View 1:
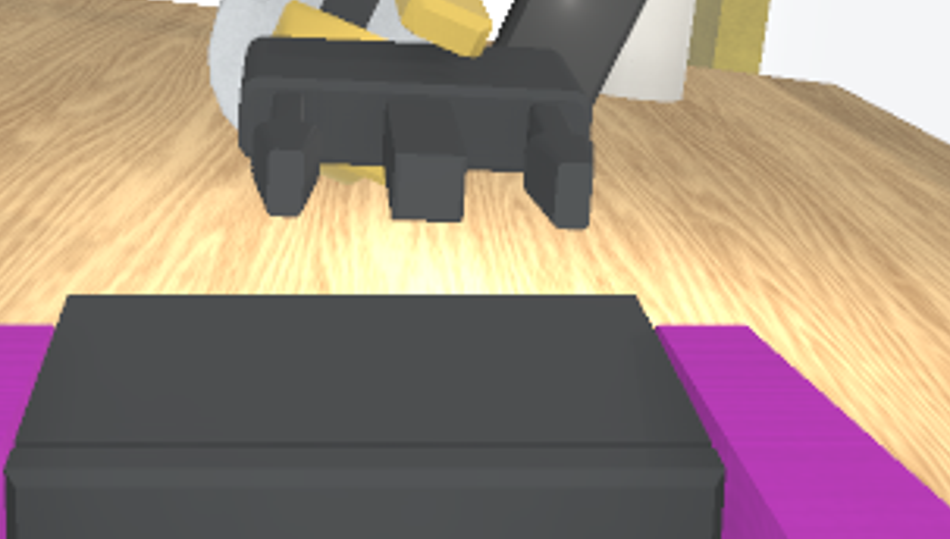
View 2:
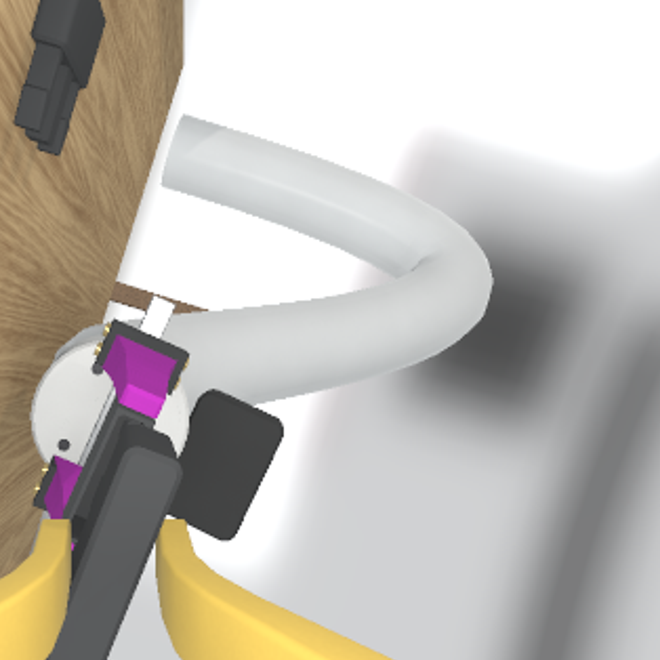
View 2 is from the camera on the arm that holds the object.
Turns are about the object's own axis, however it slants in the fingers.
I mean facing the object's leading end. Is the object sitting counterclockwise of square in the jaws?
Yes
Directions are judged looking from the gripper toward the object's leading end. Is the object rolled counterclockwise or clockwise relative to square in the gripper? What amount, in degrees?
21° clockwise
